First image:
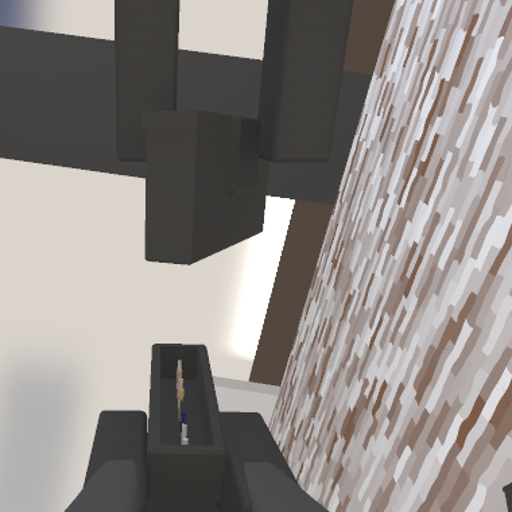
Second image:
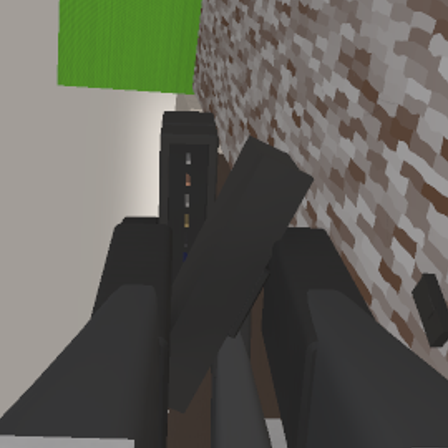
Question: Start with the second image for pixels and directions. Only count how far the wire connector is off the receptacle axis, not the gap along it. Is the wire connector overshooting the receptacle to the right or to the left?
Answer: right
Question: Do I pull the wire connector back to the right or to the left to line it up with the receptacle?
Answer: left
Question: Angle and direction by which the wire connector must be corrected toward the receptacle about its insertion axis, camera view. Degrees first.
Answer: 24° counterclockwise
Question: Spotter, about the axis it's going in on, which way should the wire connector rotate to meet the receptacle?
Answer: Counterclockwise
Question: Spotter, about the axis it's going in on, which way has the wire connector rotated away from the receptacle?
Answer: Clockwise
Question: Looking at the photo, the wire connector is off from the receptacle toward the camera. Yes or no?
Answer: Yes
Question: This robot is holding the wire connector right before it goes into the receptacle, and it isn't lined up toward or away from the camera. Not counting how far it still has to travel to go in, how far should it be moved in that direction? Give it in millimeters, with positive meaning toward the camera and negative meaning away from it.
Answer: -7.0 mm
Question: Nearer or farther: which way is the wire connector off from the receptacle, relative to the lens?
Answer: Nearer
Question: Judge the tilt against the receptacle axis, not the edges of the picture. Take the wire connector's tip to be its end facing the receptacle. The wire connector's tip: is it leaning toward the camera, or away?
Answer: away
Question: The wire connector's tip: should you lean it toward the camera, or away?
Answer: toward
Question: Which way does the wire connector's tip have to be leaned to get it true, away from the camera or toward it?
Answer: Toward
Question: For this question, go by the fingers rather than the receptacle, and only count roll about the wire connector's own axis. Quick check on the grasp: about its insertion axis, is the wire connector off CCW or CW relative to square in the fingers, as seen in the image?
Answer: CW
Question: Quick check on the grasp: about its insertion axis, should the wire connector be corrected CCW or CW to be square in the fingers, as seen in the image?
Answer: CCW
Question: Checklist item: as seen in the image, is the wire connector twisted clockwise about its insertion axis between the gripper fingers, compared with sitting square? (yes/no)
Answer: Yes
